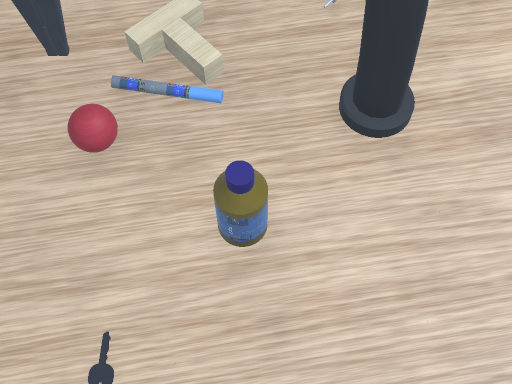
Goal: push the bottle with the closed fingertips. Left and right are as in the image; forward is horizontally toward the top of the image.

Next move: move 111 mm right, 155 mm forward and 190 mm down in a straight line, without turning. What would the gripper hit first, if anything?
Nothing
